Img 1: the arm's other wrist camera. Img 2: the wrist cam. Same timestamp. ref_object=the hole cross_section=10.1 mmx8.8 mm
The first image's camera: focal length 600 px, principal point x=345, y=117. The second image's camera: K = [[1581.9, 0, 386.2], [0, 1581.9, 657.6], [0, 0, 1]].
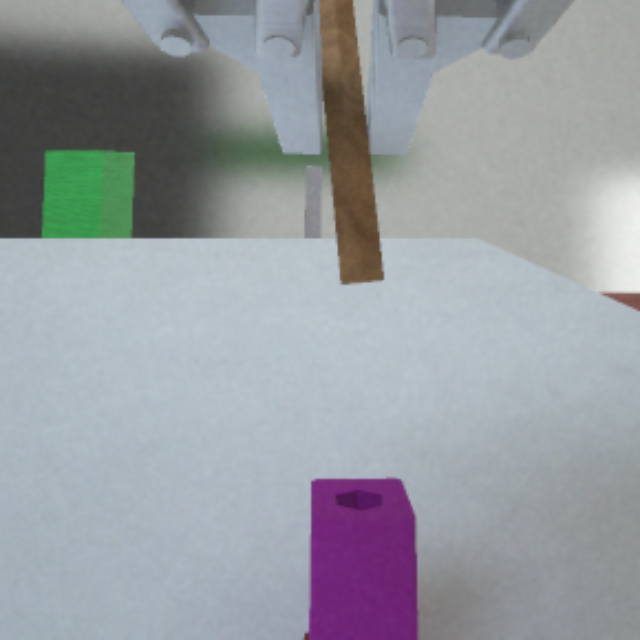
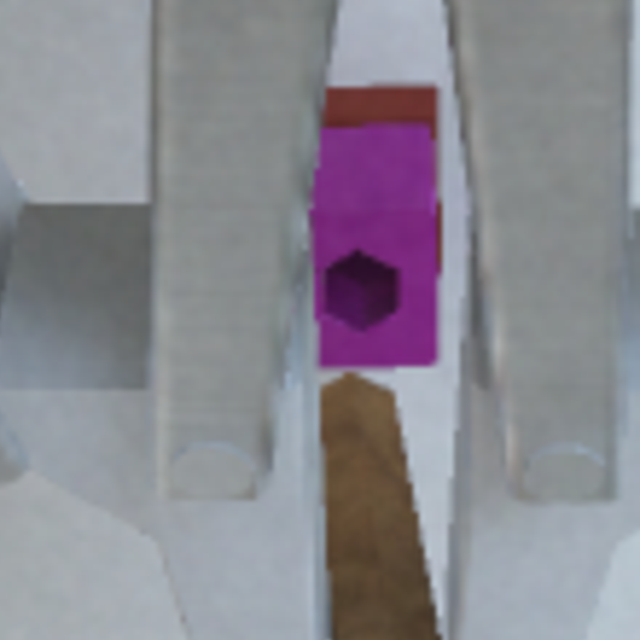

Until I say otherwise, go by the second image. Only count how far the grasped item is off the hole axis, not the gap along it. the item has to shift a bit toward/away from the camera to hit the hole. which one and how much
away, 6 mm
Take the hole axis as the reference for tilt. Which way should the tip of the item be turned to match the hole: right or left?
Right
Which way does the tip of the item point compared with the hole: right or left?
Left
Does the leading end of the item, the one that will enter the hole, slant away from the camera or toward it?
toward
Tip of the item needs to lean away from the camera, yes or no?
Yes
